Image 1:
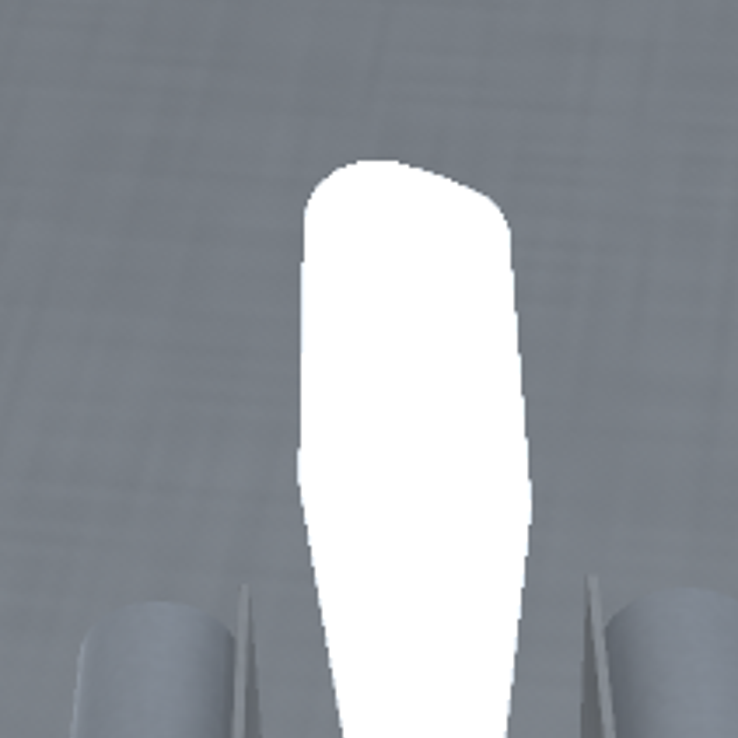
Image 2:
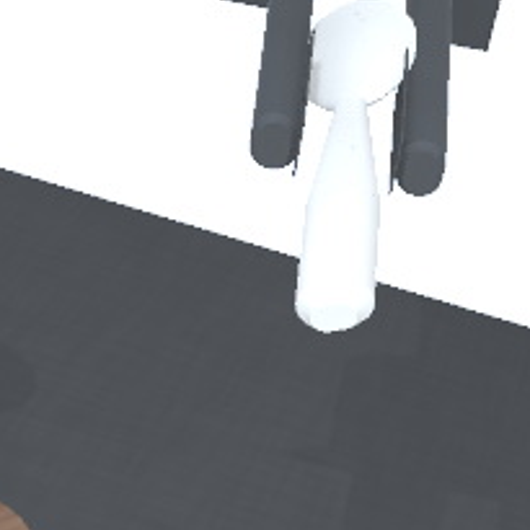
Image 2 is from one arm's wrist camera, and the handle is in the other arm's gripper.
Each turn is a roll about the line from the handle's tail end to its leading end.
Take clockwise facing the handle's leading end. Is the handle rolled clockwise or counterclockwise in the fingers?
counterclockwise
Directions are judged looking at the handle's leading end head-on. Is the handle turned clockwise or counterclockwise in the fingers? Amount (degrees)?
22° counterclockwise
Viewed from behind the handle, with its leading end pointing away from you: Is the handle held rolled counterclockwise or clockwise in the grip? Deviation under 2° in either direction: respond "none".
clockwise
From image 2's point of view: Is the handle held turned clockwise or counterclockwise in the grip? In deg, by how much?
22° counterclockwise
